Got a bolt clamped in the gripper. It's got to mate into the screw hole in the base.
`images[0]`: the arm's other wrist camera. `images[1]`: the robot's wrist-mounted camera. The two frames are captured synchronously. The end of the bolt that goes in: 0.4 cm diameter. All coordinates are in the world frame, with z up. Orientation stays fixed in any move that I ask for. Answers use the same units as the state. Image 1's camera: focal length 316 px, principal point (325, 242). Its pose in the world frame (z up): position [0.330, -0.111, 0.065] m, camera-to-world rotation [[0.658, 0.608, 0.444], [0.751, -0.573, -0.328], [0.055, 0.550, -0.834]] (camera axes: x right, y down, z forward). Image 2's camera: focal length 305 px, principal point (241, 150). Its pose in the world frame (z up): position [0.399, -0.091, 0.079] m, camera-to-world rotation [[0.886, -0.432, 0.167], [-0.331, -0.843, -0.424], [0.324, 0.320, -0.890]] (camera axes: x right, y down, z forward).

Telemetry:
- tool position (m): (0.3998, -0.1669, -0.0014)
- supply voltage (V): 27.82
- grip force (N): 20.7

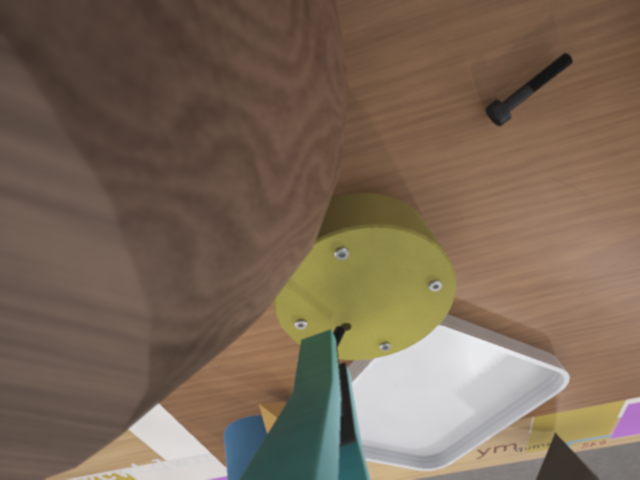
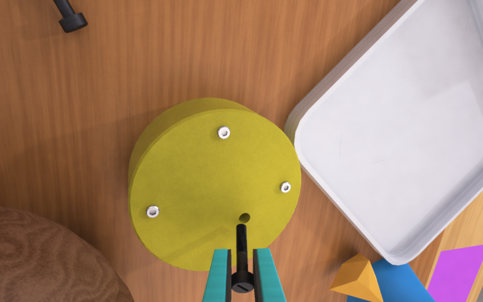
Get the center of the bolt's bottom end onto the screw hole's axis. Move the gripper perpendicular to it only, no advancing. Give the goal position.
(0.4025, -0.1661, -0.0014)
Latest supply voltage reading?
27.82 V
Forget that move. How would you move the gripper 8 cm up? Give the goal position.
(0.3998, -0.1669, 0.0786)
